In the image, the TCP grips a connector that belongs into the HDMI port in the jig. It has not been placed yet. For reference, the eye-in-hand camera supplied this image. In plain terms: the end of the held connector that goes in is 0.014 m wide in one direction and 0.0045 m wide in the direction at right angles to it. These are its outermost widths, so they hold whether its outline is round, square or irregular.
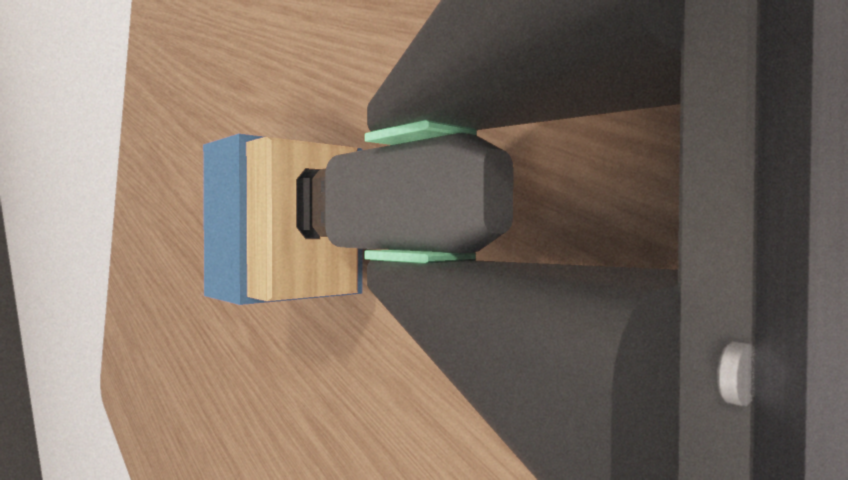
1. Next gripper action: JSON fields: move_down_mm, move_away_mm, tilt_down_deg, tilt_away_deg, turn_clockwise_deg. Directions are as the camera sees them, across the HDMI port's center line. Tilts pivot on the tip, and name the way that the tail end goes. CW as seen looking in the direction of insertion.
{"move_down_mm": 0.0, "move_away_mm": 0.0, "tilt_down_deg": 0, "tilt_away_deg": 0, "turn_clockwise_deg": 0}
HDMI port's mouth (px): (308, 203)
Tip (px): (321, 203)
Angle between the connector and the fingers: 0°
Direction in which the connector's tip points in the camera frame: [-0.67, -0.02, 0.74]
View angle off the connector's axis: 31°
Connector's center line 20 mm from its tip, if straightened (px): (379, 199)
